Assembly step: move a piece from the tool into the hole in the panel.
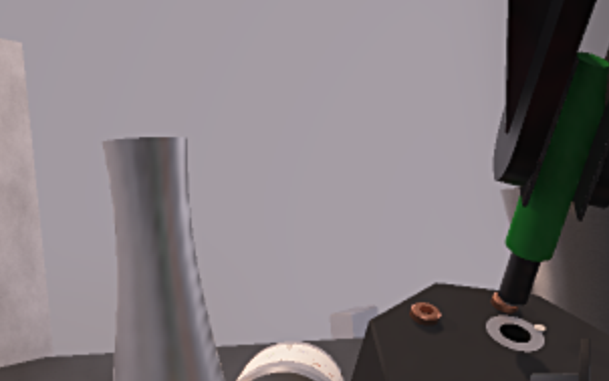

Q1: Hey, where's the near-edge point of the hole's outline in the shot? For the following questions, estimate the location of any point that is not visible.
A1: [512, 341]

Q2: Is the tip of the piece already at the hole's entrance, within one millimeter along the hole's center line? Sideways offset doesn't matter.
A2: No

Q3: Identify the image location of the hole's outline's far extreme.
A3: [518, 325]

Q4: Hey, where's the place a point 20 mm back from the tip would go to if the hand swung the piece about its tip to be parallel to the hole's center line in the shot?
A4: [546, 204]

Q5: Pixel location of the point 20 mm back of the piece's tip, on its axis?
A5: [544, 203]

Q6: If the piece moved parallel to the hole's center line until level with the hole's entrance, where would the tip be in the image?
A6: [502, 325]

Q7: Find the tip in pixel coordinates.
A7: [511, 300]

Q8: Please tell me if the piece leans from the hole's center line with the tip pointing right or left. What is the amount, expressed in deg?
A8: 1° right

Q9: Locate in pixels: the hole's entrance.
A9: [515, 333]

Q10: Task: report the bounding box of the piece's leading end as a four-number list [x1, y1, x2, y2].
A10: [501, 294, 521, 306]
